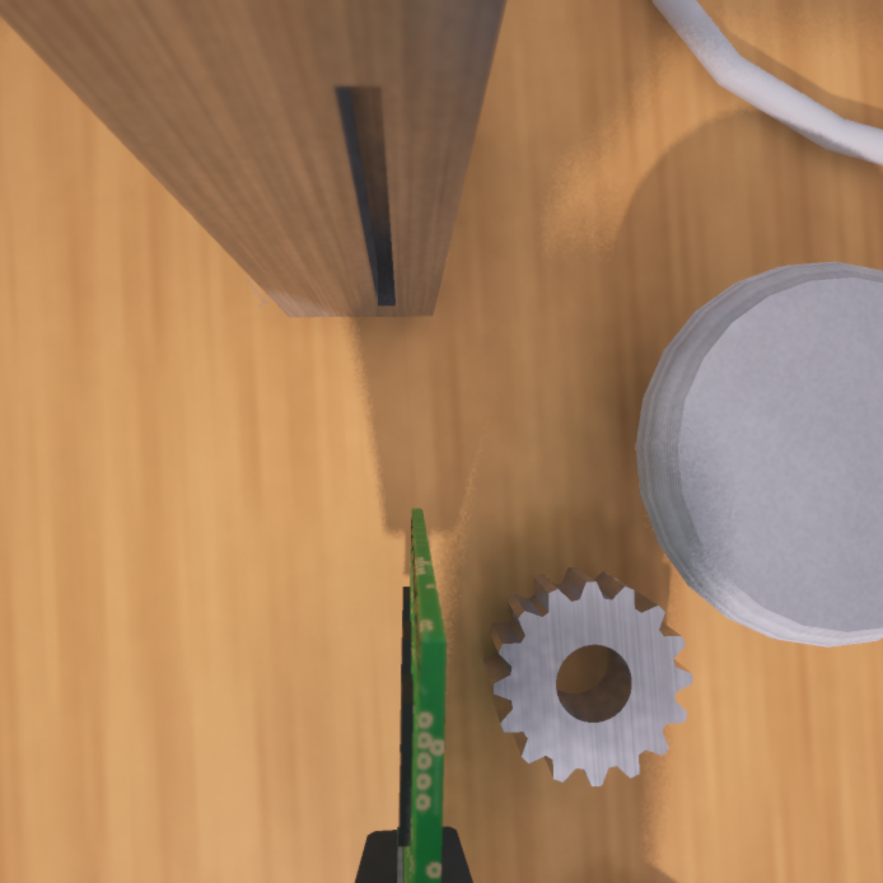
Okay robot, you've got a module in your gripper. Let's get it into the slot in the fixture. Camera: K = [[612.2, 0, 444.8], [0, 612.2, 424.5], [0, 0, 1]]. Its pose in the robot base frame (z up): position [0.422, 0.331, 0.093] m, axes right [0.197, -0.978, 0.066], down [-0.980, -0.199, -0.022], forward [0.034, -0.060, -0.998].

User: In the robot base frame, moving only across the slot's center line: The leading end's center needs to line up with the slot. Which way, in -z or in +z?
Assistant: +z
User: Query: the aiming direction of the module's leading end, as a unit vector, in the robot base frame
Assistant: [0.98, 0.18, 0.04]
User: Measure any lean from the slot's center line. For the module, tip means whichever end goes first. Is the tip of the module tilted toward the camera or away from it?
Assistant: toward
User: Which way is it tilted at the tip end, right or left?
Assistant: right
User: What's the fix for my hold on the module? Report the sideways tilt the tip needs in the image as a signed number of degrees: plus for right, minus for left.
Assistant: -2°
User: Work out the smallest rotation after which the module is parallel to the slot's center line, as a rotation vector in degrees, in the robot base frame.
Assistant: [-1, 2, 2]
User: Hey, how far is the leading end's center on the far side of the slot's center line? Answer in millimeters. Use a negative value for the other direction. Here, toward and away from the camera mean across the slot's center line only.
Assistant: 6.0
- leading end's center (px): [422, 546]
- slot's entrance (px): [378, 245]
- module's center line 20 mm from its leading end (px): [417, 738]
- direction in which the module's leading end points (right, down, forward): [0.02, -1.00, -0.02]
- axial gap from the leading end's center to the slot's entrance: 29.3 mm
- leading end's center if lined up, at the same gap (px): [384, 559]
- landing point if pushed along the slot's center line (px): [416, 264]
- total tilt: 3°
